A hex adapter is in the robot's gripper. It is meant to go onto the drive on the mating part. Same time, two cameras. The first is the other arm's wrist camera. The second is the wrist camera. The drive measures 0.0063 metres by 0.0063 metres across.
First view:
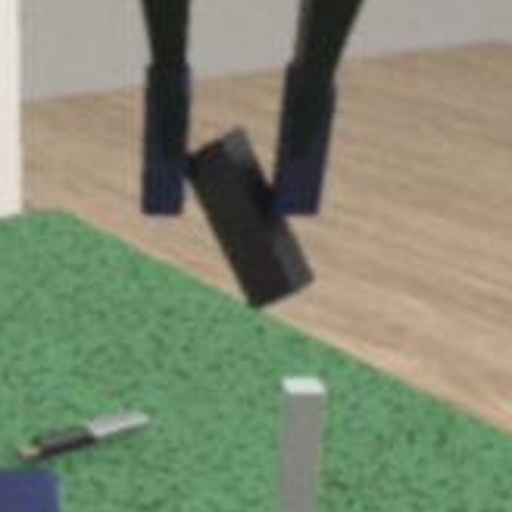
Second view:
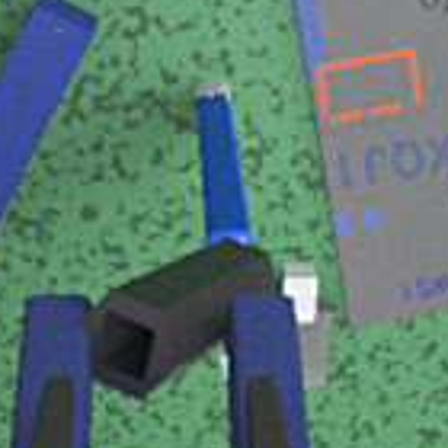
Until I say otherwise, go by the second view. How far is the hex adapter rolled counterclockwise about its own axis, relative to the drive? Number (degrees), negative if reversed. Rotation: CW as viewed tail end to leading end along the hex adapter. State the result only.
-18
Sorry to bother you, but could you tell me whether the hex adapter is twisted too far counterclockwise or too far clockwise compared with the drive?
Clockwise
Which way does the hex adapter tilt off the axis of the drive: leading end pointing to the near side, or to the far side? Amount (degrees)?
Far side, 18°
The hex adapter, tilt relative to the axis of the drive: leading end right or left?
Right
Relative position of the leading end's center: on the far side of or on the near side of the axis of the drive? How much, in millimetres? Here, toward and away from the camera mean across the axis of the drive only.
Near side, 22 mm
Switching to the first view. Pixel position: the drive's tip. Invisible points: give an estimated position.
(303, 385)
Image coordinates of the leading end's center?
(283, 295)
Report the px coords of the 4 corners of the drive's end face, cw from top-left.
(281, 379), (316, 378), (325, 392), (289, 393)
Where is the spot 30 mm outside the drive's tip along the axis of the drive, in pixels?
(317, 221)
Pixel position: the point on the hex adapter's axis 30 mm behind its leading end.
(213, 152)
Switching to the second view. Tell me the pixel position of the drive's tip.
(243, 369)
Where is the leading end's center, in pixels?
(239, 281)
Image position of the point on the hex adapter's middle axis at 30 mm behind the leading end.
(134, 340)
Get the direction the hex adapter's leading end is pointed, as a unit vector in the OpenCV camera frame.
[0.47, -0.23, 0.85]
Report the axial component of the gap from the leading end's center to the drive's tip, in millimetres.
9 mm
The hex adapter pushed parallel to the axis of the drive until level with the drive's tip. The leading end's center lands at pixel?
(235, 250)
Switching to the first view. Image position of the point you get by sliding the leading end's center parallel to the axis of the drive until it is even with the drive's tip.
(279, 342)
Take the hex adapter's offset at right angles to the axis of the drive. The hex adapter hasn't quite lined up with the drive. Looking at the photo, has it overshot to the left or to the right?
It has overshot to the left.
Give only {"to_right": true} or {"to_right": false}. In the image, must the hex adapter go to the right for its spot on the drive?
{"to_right": true}
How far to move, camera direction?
21 mm toward the camera.
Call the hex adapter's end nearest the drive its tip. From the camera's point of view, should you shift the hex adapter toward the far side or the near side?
The near side
